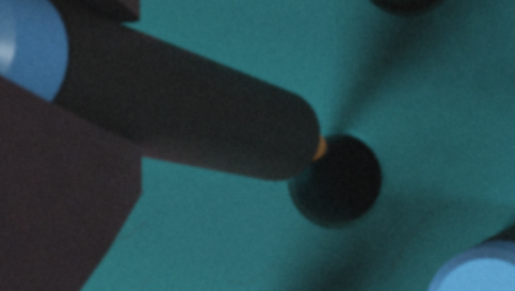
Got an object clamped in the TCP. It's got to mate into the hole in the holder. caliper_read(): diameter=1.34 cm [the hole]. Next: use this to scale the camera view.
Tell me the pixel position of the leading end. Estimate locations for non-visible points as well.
(324, 149)
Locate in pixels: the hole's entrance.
(336, 178)
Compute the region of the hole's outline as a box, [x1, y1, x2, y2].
[292, 133, 381, 223]
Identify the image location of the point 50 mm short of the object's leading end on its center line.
(209, 116)
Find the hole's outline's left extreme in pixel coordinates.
(292, 178)
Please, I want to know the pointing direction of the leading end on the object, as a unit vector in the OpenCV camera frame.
[0.35, 0.02, 0.94]
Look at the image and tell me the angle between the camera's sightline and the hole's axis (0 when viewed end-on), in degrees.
13 degrees
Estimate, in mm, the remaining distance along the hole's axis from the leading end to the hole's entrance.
Unclear from nearly end-on: probably 0 to 5 mm. A side view would settle it.
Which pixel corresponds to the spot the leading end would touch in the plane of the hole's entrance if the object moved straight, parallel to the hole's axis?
(324, 149)
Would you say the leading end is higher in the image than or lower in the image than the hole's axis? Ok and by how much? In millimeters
Higher, 4 mm
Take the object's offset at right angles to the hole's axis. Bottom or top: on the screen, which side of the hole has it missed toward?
top
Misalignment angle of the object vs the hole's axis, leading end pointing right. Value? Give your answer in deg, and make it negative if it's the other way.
2
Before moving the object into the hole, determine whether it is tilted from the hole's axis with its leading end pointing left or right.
Right
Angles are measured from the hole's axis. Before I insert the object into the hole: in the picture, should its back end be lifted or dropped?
Dropped
